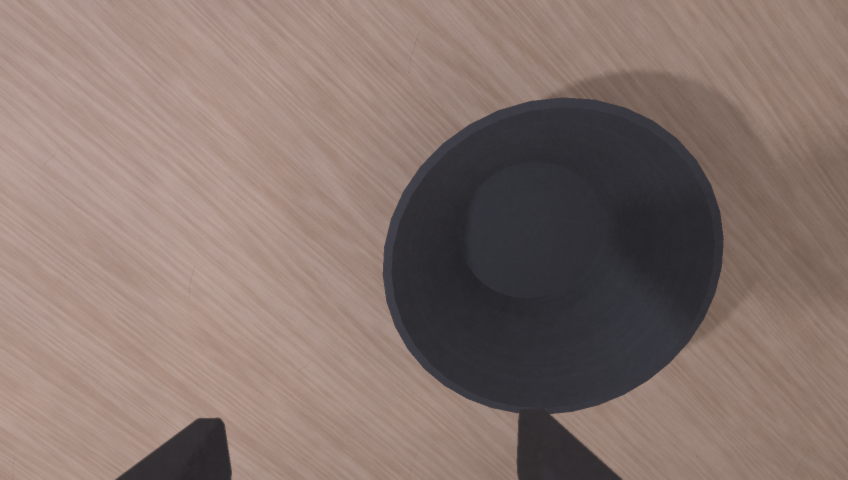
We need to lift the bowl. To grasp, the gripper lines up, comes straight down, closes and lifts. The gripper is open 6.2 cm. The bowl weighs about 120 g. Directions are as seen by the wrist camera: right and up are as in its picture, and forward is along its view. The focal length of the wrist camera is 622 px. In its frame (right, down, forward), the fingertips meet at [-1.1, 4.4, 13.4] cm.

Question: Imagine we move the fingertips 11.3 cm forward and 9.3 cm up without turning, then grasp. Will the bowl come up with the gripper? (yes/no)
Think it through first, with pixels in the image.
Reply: Open fingertips: [317, 117] and [473, 114]
Their height above the table: 2.8 cm
Way in: a finger hits the bowl at [489, 116].
Answer: no

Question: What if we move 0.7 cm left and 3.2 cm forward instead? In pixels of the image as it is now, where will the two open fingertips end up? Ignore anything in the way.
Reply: [240, 407] and [473, 401]

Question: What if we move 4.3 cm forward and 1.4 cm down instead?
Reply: [276, 444] and [494, 438]

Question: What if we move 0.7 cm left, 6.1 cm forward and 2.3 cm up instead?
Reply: [268, 307] and [466, 302]

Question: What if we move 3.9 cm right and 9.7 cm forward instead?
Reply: [416, 360] and [583, 356]
